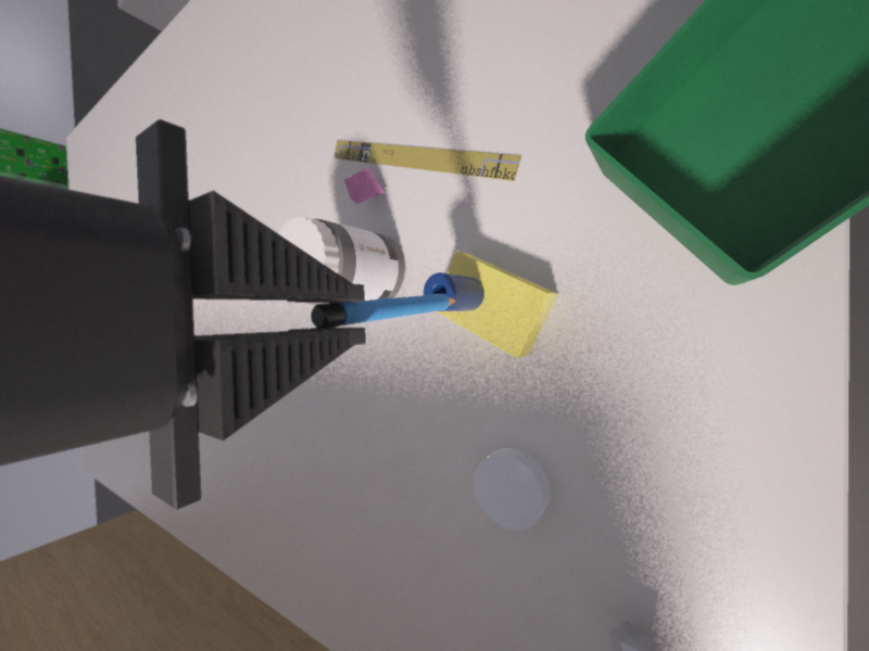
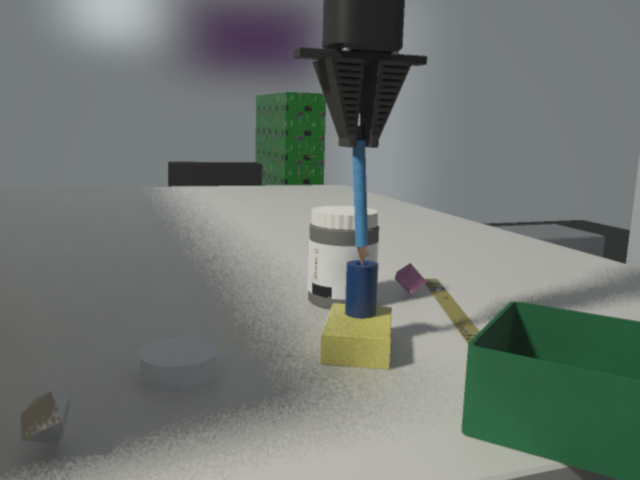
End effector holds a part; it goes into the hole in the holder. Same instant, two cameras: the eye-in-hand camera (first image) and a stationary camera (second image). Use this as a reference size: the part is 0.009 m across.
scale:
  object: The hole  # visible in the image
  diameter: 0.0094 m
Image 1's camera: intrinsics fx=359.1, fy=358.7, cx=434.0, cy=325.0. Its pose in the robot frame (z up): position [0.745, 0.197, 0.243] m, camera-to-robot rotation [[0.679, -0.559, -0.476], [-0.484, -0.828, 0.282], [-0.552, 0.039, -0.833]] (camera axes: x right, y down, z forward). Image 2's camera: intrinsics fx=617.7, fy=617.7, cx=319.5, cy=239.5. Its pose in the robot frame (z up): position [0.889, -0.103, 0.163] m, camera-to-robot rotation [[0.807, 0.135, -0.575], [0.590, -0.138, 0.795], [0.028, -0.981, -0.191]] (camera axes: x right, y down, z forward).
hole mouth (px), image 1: (439, 291)
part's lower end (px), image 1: (455, 300)
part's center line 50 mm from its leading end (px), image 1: (401, 306)
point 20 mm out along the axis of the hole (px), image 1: (419, 290)
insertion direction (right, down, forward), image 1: [0.55, -0.04, 0.83]
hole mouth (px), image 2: (362, 263)
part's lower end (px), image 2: (362, 265)
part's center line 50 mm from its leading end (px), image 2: (360, 195)
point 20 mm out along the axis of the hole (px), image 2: (363, 236)
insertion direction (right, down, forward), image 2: [-0.03, 0.98, 0.19]
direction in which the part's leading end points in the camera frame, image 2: [0.05, 0.97, 0.22]
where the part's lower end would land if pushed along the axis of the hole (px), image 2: (362, 268)
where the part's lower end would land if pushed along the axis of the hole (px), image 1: (457, 300)
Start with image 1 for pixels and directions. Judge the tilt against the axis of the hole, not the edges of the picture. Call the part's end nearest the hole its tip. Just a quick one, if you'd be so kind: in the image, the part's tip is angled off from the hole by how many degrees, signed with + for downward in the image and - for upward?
-4°
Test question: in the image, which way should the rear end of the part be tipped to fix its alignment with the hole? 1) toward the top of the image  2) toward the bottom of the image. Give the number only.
1
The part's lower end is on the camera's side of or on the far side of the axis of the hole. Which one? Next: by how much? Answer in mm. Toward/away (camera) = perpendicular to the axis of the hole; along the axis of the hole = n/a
camera's side, 13 mm
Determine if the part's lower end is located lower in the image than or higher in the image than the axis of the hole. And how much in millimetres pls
lower, 4 mm
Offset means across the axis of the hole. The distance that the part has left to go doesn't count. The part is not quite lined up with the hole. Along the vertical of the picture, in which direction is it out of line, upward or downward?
Downward
